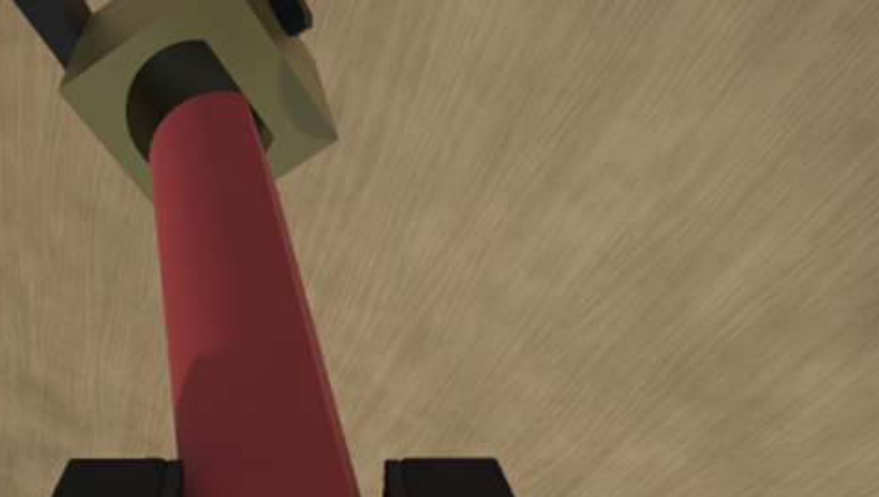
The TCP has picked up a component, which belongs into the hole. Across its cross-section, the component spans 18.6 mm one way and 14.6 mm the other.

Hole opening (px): (202, 115)
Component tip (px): (222, 158)
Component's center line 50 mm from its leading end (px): (280, 441)
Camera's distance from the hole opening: 13.9 cm
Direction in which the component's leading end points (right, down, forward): [-0.17, -0.65, 0.74]
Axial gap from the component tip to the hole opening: 14.1 mm
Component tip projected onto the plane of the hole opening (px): (221, 119)
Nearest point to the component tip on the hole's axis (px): (201, 154)

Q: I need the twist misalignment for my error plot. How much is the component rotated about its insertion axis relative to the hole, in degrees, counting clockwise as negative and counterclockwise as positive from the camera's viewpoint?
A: -17°

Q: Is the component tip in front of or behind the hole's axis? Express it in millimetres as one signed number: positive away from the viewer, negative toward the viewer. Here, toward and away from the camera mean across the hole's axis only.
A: 0.5

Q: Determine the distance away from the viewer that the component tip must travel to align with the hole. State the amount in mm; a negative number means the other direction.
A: -0.5

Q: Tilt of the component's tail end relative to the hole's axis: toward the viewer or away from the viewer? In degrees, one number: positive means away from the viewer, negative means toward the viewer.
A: 8

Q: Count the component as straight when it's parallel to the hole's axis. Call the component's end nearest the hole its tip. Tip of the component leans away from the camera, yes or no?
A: No

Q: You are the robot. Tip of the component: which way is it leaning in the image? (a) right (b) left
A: b
